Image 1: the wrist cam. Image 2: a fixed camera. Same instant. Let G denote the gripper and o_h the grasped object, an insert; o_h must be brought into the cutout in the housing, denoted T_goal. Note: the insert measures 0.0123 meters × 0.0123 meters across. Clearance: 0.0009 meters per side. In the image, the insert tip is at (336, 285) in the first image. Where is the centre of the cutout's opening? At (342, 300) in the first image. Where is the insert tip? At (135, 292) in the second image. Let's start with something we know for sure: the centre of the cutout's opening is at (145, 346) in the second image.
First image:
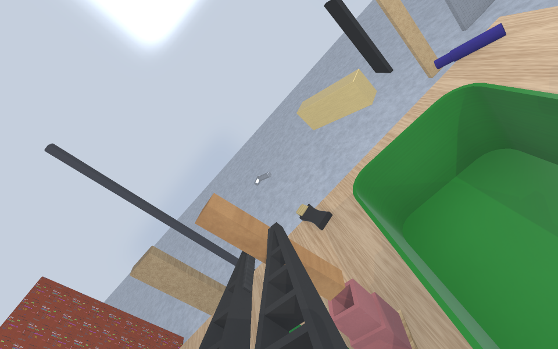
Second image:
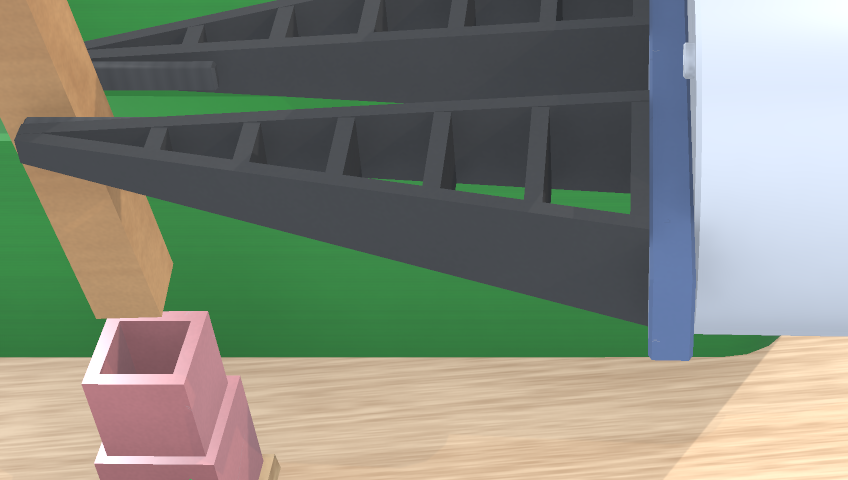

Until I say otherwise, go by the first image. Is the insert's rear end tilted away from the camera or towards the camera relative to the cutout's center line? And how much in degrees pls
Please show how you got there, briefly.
If it were straight, the insert would be seen about 52° from end-on
It's seen about 58° from end-on
Its rear end leans 58 - 52 = 6° away from the camera, so its tip points towards the camera
Answer: Away, 6 degrees
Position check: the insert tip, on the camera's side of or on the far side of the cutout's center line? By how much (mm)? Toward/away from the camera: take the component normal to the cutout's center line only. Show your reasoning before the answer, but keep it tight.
The first image: tip at (336, 285), cutout at (342, 300)
The second image: tip at (135, 292), cutout at (145, 346)
Let g be the gap along the axis, d the offset away from the first image's camera, and s the offset downward in the first image
s ≈ -4.0 mm
In the first image it looks 6.4 mm out along the axis: 0.77 g + 0.64 d + 0.01 s = 6.4
In the second image it looks 1.2 mm across the axis (right is positive): -1.0 d + 0.09 s = 1.2
Solving: g = 9.7 mm, d = -1.6 mm
Answer: Camera's side, 1.6 mm
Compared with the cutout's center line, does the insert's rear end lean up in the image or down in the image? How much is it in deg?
Down, 9 degrees
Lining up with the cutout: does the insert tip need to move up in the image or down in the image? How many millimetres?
Down, 4.0 mm
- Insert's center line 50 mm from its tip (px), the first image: (260, 240)
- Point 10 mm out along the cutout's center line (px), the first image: (330, 290)
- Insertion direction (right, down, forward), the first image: [0.70, 0.66, 0.26]
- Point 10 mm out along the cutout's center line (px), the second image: (133, 306)
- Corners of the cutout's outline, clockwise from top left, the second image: (119, 321), (190, 320), (173, 373), (99, 373)
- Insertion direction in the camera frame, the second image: [0.13, 0.76, 0.64]
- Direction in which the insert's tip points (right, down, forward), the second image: [0.14, 0.64, 0.76]
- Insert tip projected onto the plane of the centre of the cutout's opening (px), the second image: (147, 331)
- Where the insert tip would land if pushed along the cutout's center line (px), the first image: (347, 295)
